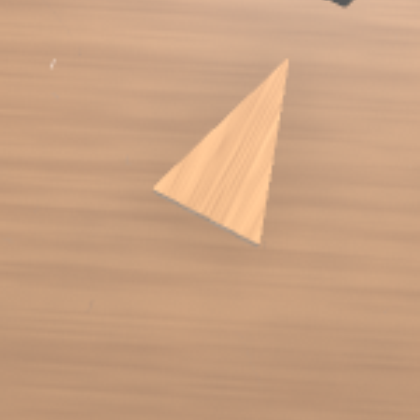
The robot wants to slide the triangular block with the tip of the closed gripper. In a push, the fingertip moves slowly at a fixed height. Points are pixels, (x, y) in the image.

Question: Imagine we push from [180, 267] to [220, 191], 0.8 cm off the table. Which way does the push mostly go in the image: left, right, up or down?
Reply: up

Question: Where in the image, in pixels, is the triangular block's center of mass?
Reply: [233, 165]

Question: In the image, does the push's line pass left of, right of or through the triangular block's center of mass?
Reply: Through it

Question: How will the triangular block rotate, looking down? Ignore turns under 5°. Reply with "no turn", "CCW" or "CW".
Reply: no turn
